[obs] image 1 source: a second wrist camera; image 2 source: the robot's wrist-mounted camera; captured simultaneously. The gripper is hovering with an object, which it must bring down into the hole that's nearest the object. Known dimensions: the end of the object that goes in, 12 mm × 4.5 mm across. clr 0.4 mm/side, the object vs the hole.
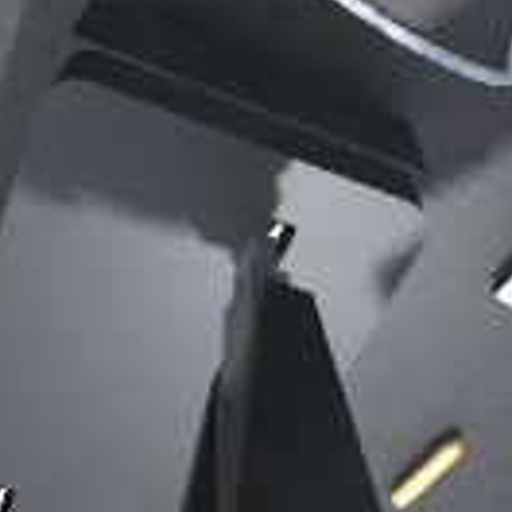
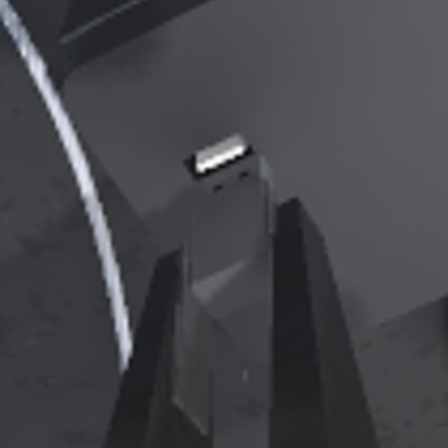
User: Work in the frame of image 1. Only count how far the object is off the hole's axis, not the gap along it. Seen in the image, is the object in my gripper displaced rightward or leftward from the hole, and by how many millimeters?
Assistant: Leftward, 4.0 mm
